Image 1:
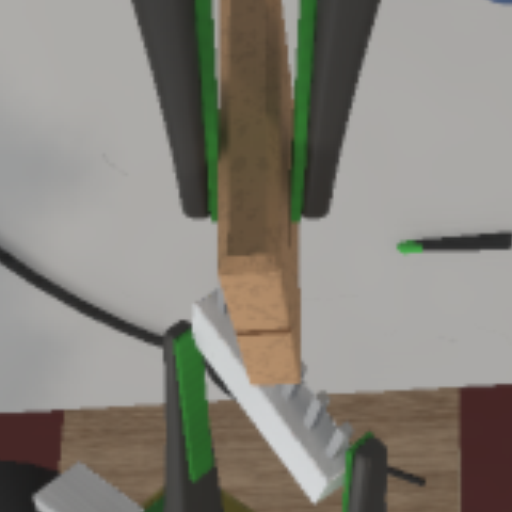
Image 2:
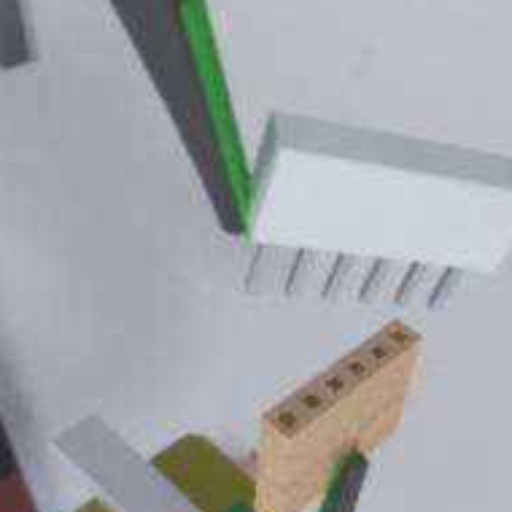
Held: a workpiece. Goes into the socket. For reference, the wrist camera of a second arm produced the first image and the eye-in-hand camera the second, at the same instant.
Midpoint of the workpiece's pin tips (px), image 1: (287, 350)
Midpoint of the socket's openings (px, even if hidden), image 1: (274, 257)
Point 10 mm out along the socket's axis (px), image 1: (283, 301)
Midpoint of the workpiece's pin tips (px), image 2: (346, 298)
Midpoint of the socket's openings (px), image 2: (346, 374)
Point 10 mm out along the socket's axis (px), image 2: (355, 324)
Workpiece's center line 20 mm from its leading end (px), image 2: (404, 178)
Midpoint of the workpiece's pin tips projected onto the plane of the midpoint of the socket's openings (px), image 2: (332, 385)
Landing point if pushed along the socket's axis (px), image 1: (274, 283)

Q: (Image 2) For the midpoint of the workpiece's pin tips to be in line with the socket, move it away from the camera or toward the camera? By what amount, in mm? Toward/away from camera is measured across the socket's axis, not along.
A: Away, 2.8 mm

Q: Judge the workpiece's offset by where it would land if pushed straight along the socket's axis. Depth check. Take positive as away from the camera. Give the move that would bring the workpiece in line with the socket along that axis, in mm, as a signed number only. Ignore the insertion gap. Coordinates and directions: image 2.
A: +2.8

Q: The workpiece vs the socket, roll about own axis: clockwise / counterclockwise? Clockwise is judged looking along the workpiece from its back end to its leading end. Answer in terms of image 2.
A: Clockwise

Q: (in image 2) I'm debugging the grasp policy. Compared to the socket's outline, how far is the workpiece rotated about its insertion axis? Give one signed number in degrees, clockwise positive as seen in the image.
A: 36°

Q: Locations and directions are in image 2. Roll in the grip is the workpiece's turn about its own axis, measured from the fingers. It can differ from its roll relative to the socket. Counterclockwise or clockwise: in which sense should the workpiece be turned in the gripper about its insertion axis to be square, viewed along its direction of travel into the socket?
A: Clockwise

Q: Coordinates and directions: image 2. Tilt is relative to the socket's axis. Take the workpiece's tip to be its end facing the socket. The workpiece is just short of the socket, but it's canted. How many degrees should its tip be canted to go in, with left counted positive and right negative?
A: -12°

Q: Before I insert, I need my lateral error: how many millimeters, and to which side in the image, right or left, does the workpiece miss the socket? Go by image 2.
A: 1.8 mm, left

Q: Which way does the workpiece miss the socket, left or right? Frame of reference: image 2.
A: left

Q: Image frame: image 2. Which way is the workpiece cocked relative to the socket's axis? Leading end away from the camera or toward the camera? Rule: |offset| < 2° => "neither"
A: Away

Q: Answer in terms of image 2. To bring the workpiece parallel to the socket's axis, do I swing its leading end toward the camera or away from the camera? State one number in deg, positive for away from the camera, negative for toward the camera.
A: -4

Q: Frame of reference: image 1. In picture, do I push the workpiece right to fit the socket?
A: Yes

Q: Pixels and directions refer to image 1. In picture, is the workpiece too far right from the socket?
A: No

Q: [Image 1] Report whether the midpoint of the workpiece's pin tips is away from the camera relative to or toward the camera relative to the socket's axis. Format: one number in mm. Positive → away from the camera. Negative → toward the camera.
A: -3.2

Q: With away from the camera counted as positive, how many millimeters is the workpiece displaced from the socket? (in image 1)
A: -3.2 mm
